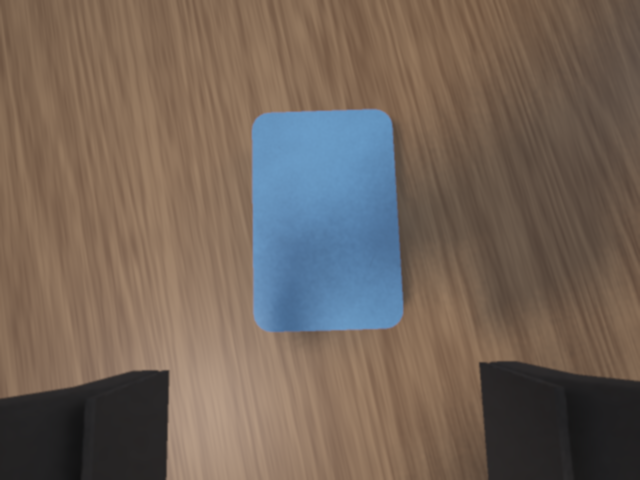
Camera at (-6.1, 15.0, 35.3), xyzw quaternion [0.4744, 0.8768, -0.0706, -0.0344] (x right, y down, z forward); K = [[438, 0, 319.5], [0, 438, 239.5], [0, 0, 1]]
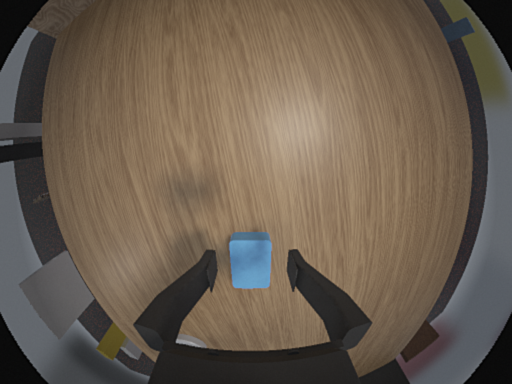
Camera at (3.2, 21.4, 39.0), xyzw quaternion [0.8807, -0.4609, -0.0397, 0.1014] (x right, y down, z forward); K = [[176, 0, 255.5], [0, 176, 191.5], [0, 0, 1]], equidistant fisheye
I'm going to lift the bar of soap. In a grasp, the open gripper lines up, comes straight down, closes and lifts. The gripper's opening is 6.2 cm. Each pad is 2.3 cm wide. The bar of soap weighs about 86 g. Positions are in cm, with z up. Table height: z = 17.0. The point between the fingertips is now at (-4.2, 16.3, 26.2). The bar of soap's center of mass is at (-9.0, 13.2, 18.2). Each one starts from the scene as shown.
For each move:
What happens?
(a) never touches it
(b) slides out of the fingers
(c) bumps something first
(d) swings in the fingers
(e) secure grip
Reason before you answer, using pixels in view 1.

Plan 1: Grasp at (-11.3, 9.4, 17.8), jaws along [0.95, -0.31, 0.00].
Open fingertips: (220, 176) and (336, 88)
Their height above the table: 0.8 cm
Way in: clear.
The fingers overlap it by 1.7 cm from their tips.
They meet a corner or a slope.
That's too steep for friction to hold.
Answer: b

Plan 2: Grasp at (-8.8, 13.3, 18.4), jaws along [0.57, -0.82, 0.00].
Open fingertips: (244, 227) and (402, 222)
Their height above the table: 1.4 cm
Way in: clear.
The fingers overlap it by 1.0 cm from their tips.
Width at the pads: 5.2 cm
Once gripped, the pads press on it head-on.
Weight: about 86 g
Center of mass: (325, 222), 0.1 cm horizontally from the middle of where it's gripped
The pads can hold that.
Answer: e
